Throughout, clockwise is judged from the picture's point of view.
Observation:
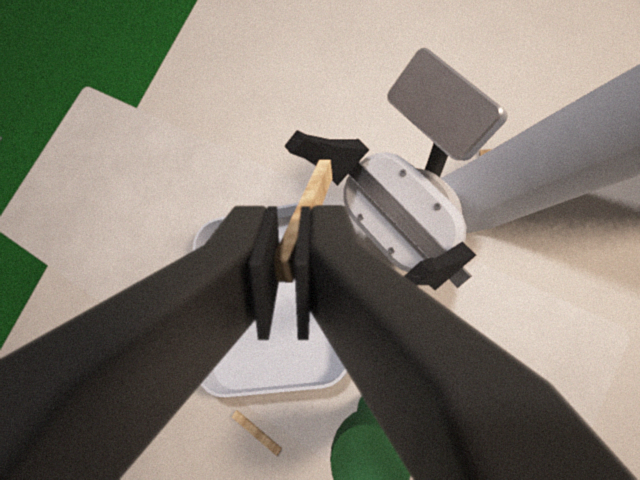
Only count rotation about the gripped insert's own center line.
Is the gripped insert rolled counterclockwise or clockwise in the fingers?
counterclockwise
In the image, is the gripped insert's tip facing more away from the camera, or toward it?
away
